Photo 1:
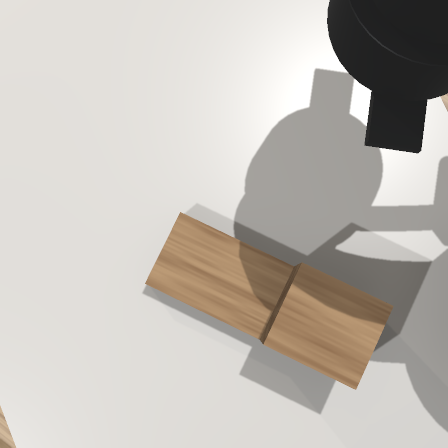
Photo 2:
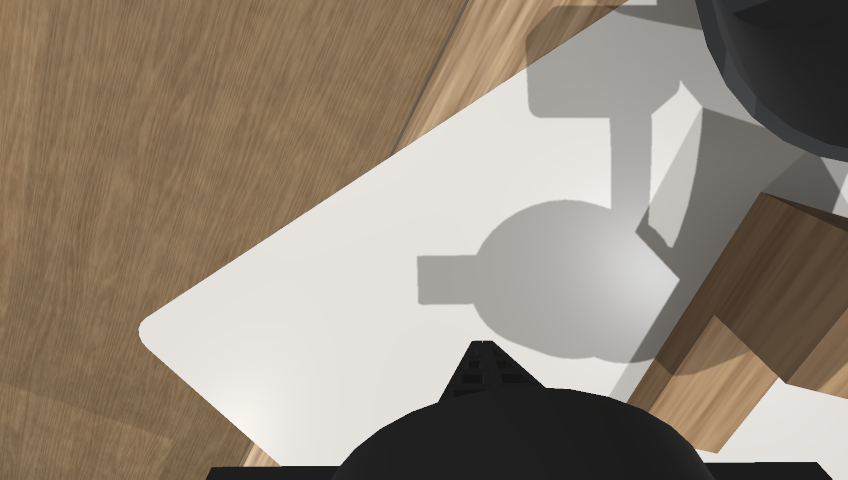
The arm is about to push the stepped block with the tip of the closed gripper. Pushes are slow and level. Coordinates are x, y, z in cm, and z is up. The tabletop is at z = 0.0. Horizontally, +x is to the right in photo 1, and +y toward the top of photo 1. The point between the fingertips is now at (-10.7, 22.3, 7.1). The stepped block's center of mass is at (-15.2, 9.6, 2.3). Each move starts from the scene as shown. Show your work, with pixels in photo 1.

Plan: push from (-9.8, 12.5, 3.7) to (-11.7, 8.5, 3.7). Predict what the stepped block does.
Center of mass: (291, 309)
Path: (390, 257) to (357, 329)
Looking along the push, its line passes 3.6 cm left of the center of mass.
Pushing on the left turns it clockwise.
Answer: It slides, and turns clockwise by about 20° (seen from above).

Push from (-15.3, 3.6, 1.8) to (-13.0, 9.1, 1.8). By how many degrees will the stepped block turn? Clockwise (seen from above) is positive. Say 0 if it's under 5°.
Center of mass: (291, 309)
Path: (289, 416) to (327, 317)
Looking along the push, its line passes 2.2 cm right of the center of mass.
Pushing on the right turns it counterclockwise.
Answer: -33
